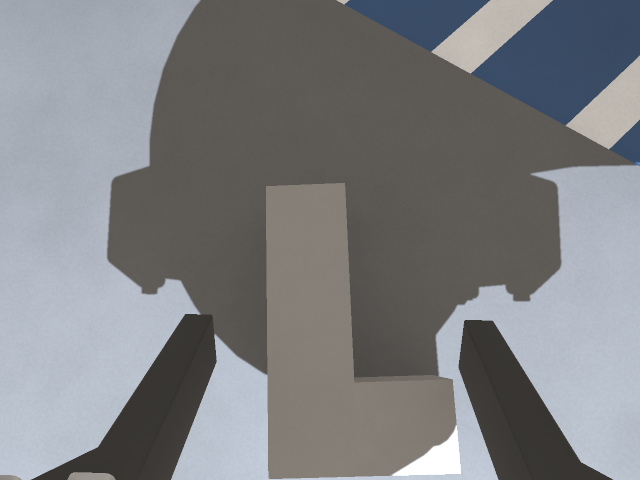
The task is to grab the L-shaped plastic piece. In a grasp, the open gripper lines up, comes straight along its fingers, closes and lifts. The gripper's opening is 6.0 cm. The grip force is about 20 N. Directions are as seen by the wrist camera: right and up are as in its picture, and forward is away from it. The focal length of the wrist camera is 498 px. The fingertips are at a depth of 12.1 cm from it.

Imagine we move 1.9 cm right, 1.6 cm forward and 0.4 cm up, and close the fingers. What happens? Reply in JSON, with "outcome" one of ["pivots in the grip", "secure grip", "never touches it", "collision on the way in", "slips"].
{"outcome": "collision on the way in"}
